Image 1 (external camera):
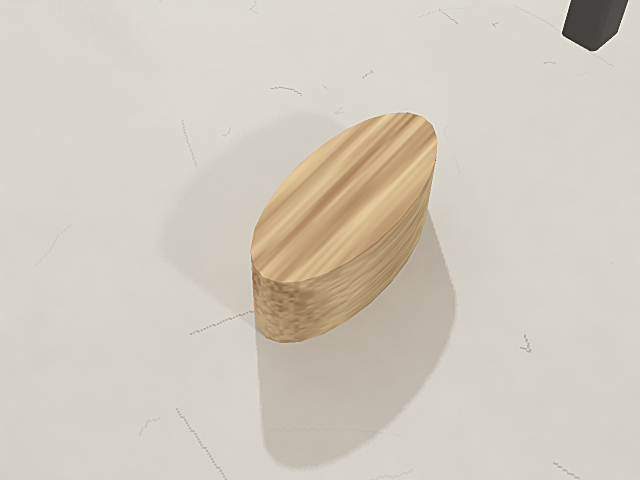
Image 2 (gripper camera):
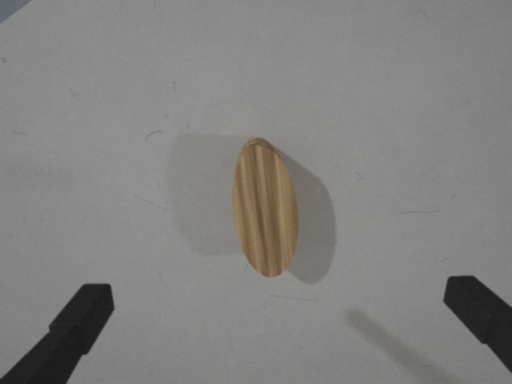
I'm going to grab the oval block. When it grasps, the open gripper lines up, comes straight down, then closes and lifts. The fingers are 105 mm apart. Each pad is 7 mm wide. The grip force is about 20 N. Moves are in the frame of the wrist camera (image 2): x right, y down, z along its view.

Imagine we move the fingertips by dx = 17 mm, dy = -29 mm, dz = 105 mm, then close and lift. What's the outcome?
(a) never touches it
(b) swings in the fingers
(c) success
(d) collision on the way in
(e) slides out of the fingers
c

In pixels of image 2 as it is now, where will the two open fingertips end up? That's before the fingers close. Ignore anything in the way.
[213, 197] and [376, 195]

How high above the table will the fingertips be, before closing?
15 mm

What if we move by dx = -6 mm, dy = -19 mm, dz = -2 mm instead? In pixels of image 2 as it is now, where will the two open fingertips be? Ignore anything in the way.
[90, 235] and [428, 229]

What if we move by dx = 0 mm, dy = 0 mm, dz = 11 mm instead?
[128, 285] and [426, 279]

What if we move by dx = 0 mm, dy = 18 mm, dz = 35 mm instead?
[150, 311] and [396, 306]

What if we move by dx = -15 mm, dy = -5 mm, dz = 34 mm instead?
[112, 259] and [361, 254]

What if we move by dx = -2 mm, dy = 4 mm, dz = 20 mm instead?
[132, 288] and [409, 282]
